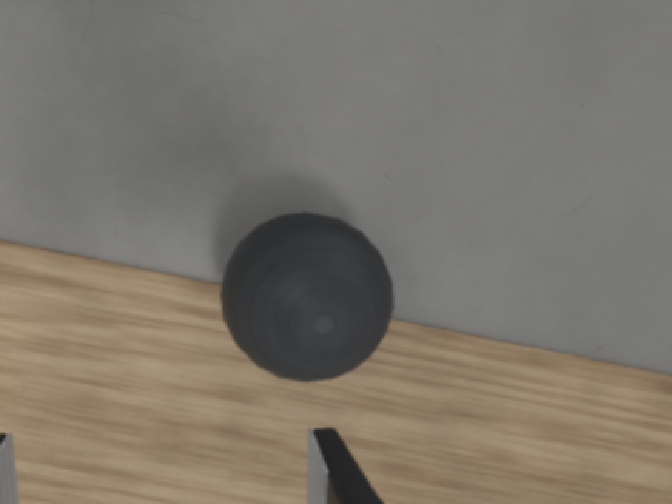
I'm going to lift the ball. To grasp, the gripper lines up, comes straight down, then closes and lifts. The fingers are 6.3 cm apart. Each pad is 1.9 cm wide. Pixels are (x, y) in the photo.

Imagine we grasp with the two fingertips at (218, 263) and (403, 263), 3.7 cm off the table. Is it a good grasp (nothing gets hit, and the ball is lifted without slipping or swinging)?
Yes.
